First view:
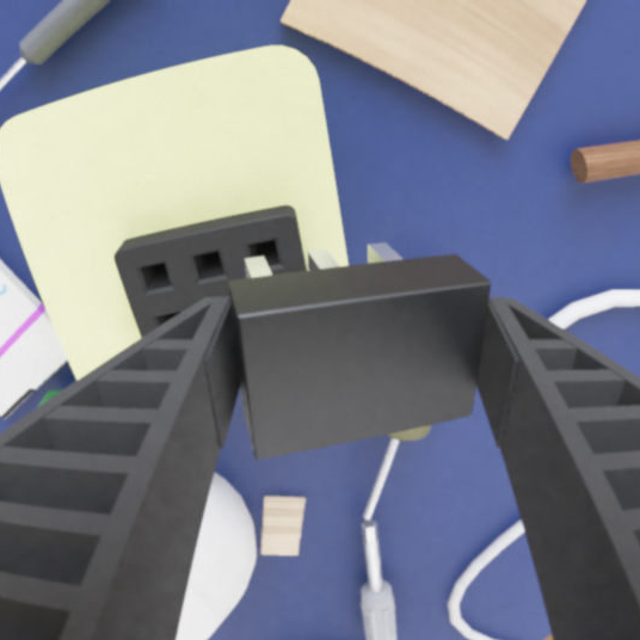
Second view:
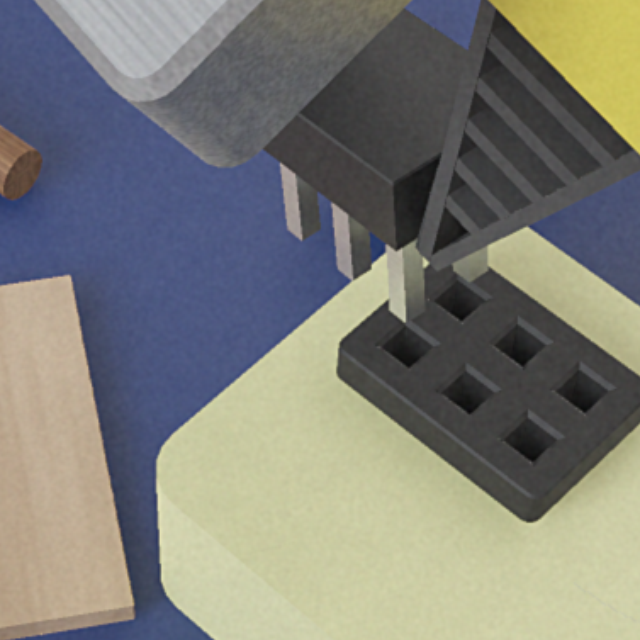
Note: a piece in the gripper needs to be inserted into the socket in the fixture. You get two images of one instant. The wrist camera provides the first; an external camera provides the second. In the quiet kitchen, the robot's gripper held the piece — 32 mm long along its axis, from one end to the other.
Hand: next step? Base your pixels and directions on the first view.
Swing the piece's back end 10.8° to the left, pivoting on its leading end. Turn it 8.2° anticlockwise, as seen from its back end. Move the piece 20.9 mm to the left and 6.7 mm away from the viewer. Then push it straight in.
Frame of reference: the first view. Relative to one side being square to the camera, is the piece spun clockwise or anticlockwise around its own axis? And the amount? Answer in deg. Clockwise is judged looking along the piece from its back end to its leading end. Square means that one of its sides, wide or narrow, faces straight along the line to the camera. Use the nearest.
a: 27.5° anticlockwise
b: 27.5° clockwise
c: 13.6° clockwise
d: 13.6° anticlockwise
b
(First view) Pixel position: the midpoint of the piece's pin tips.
(317, 287)
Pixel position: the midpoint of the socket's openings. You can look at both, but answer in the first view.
(215, 292)
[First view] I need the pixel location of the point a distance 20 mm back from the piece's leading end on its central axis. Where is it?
(348, 335)
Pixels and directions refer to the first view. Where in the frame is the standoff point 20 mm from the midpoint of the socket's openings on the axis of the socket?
(204, 338)
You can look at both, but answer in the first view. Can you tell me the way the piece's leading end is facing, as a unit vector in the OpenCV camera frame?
[-0.29, -0.49, 0.82]
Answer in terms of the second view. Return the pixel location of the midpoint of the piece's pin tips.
(386, 249)
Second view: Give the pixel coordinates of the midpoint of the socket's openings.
(494, 366)
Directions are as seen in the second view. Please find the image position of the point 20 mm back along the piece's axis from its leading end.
(379, 143)
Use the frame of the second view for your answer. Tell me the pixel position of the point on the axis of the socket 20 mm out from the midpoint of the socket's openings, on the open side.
(512, 282)
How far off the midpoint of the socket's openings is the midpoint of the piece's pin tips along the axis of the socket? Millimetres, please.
9.2 mm
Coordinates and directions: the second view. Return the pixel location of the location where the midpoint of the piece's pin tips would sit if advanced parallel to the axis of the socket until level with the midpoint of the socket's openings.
(381, 287)
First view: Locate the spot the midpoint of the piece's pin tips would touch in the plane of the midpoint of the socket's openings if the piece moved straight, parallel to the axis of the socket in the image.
(315, 268)
